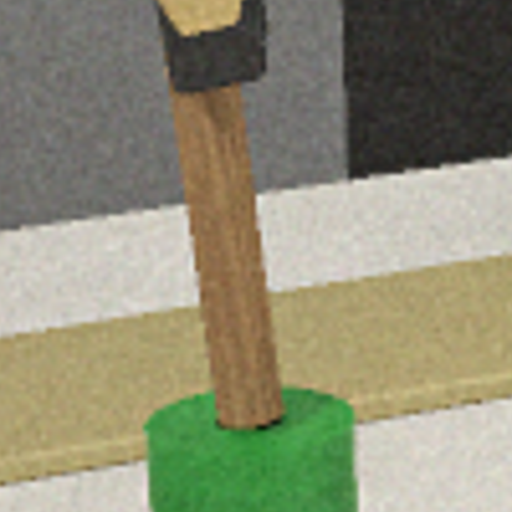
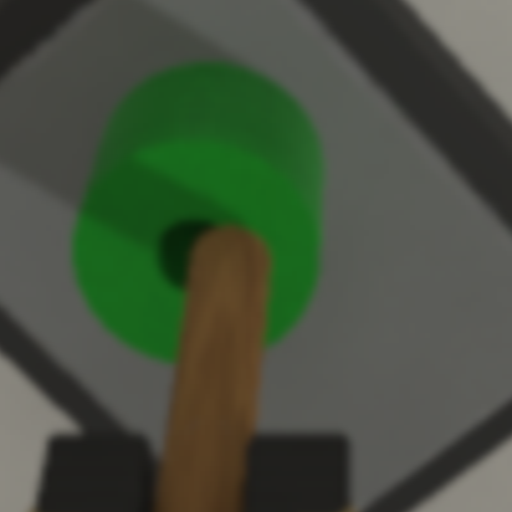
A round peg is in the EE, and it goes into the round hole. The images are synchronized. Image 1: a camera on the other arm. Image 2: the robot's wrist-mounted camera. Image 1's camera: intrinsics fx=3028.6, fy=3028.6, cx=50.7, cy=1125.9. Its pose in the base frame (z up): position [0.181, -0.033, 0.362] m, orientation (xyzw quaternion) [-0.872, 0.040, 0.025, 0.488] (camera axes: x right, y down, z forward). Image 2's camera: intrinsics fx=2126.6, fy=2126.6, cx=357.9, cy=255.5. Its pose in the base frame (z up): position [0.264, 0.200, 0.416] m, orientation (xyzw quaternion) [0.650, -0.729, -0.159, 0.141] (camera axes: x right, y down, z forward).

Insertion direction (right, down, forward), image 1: [0.08, 0.85, 0.52]
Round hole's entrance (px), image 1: (249, 420)
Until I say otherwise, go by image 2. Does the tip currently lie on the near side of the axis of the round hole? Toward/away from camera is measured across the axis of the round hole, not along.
Yes
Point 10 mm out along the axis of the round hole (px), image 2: (185, 317)
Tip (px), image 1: (251, 416)
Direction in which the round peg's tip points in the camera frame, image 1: [0.17, 0.84, 0.51]
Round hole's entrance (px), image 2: (196, 256)
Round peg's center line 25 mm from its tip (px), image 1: (209, 118)
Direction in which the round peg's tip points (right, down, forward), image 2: [0.01, -0.49, 0.87]
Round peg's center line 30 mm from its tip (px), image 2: (202, 508)
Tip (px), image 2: (231, 260)
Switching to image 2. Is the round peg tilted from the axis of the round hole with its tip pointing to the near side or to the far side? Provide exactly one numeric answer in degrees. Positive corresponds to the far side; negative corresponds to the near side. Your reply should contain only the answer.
-5
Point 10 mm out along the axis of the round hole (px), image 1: (243, 305)
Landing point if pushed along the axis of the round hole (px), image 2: (232, 253)
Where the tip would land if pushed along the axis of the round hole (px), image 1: (251, 430)
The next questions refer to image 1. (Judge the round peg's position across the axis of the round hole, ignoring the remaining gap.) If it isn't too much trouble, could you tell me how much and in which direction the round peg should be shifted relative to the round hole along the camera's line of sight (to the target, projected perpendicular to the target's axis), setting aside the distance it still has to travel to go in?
2.6 mm away from the camera
